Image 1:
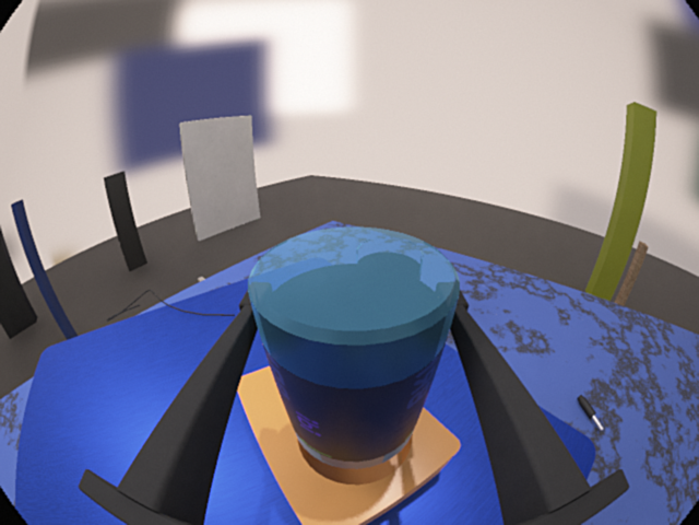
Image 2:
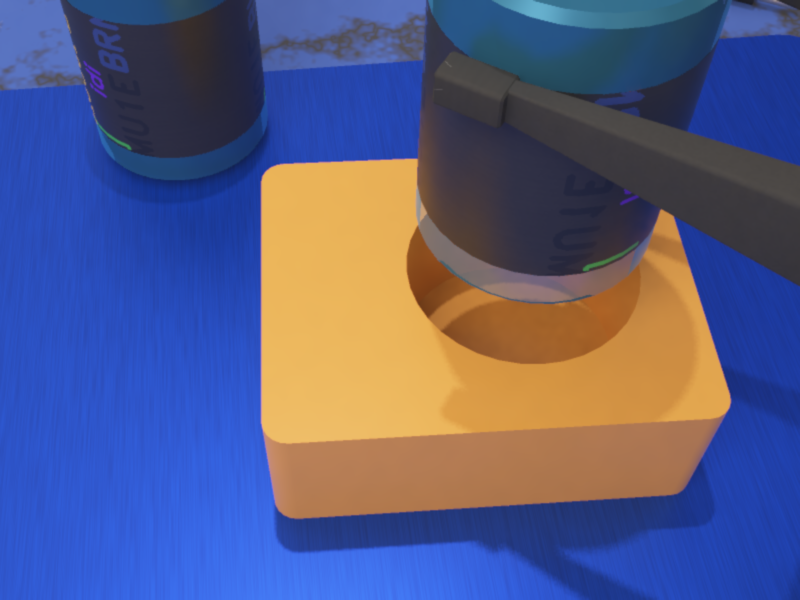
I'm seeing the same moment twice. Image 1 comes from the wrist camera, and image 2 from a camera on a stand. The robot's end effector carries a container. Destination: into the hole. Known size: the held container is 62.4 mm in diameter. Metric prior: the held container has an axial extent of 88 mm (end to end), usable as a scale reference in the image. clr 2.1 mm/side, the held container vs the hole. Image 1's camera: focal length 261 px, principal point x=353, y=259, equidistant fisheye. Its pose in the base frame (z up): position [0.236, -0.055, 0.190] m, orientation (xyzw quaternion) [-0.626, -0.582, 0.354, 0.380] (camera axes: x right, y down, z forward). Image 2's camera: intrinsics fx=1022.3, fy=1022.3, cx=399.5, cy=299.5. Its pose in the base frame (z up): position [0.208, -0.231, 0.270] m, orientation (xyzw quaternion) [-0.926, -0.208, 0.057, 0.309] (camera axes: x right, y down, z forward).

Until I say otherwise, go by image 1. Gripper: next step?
It's lined up and straight, so slide it straight in.

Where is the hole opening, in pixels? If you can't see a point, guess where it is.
x=354, y=431

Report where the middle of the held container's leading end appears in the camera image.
x=353, y=414

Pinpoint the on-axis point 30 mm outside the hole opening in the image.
x=355, y=407

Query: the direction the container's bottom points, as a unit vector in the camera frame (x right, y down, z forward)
[0.00, 0.89, 0.46]

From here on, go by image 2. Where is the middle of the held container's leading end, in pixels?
x=532, y=214

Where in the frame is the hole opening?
x=523, y=265

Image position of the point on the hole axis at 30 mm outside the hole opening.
x=537, y=194

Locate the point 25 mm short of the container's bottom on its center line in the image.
x=545, y=146

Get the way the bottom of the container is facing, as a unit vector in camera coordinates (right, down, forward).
[-0.02, 0.60, 0.80]

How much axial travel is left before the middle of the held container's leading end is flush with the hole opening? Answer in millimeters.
23 mm

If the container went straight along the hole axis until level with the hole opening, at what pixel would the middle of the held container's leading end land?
x=522, y=267

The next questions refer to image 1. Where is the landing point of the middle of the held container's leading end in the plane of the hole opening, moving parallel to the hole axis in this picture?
x=353, y=431
